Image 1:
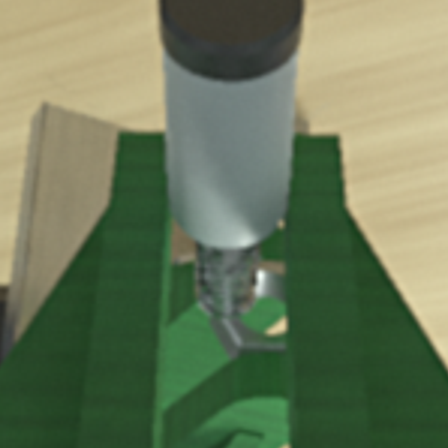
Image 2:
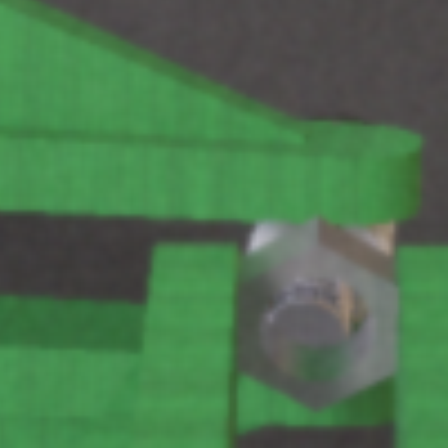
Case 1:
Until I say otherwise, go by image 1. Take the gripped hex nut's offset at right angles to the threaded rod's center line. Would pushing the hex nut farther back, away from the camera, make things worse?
Yes
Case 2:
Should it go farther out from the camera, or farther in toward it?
Farther in toward the camera, 1.1 mm.
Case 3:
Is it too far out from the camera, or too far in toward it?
Too far out from the camera, 1.1 mm.
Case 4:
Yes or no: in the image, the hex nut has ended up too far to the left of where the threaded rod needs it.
No
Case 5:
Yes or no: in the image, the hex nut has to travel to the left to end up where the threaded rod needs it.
Yes
